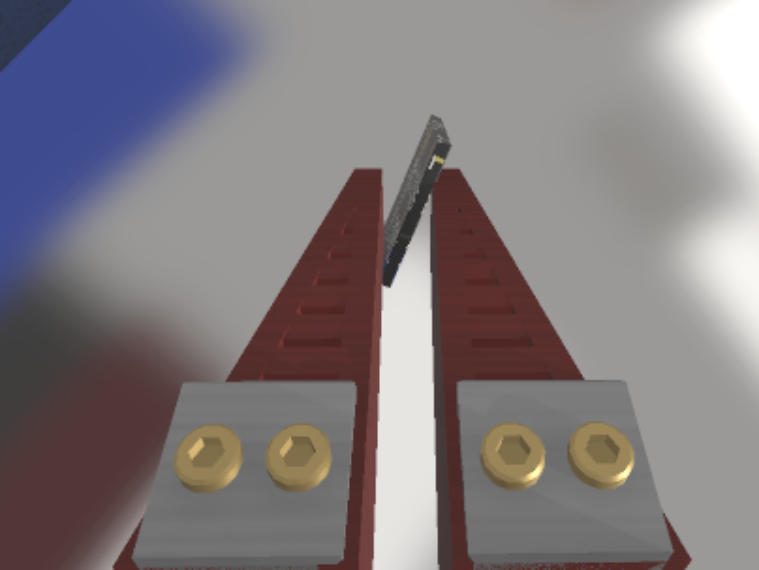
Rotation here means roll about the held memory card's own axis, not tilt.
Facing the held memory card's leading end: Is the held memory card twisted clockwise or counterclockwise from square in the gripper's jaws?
counterclockwise
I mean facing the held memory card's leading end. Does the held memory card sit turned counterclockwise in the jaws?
yes
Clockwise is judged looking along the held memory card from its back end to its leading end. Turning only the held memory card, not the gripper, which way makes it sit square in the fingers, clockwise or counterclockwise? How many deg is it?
counterclockwise, 22°
